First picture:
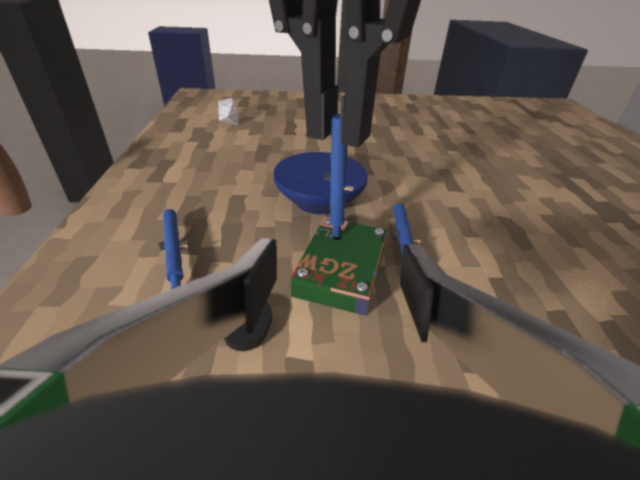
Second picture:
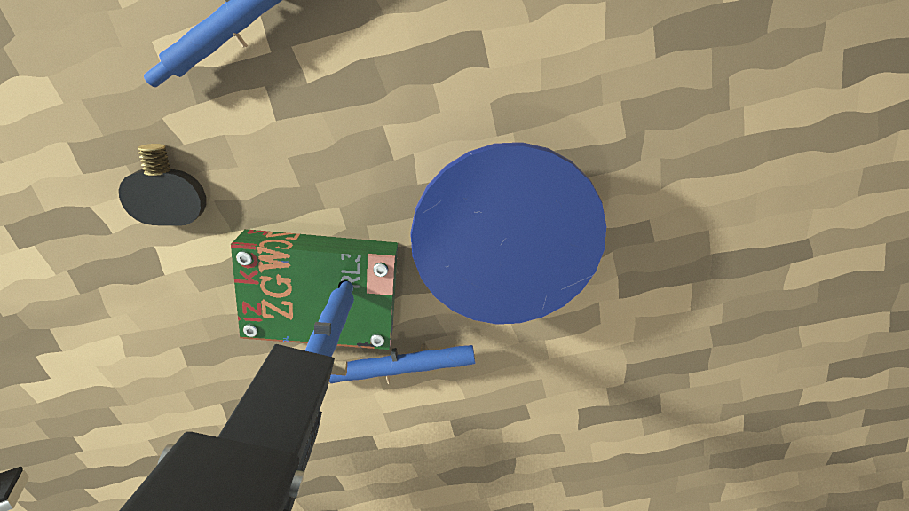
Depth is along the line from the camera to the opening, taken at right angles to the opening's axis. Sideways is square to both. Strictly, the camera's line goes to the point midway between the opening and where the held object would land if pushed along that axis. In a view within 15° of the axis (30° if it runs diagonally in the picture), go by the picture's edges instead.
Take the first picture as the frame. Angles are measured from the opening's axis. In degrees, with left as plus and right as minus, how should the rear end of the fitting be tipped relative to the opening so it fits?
-2°

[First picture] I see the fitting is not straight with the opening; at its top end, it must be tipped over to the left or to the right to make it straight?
It must be tipped to the right.

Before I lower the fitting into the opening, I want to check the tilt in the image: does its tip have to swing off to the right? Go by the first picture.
No

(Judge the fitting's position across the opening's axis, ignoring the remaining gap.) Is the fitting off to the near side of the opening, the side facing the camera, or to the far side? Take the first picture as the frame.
far

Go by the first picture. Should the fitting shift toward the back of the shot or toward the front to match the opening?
Toward the front

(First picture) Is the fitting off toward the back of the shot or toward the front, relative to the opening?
Toward the back
